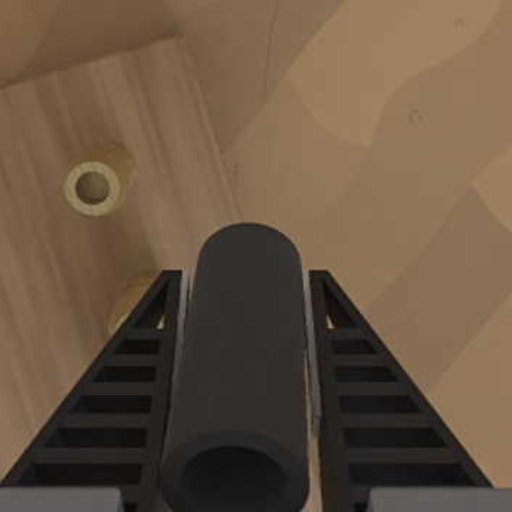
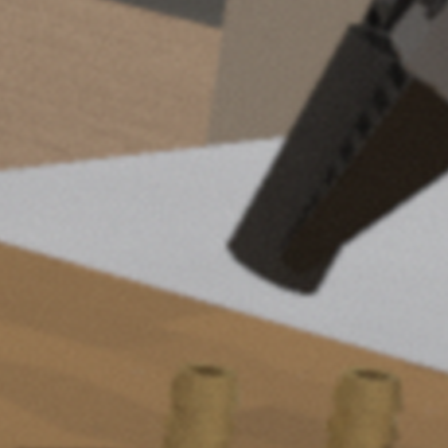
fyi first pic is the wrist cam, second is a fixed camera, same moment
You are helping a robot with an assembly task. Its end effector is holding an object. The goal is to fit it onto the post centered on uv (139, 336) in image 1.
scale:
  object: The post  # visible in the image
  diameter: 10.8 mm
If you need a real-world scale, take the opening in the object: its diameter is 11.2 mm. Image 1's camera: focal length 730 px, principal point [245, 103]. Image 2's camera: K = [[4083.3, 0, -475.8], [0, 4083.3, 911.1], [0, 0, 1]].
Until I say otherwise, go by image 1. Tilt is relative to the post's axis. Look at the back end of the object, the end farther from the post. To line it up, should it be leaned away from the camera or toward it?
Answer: Toward it
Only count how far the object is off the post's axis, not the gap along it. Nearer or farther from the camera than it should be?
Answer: nearer
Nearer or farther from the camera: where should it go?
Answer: farther
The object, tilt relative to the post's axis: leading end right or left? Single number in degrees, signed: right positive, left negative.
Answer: 5
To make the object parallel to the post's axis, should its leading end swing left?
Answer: yes
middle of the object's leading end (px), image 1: [249, 265]
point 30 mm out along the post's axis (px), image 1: [118, 435]
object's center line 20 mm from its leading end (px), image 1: [242, 365]
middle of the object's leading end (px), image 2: [271, 269]
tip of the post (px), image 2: [371, 374]
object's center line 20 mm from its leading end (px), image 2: [338, 151]
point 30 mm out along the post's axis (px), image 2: [405, 170]
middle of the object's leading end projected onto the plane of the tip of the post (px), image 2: [260, 335]
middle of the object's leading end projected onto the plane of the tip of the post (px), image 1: [245, 246]
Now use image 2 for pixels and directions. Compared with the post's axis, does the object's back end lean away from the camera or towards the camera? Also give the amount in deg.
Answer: towards, 3 degrees
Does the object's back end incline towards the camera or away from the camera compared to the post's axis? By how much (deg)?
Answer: towards, 3 degrees
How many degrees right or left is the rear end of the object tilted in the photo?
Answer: 20° right.
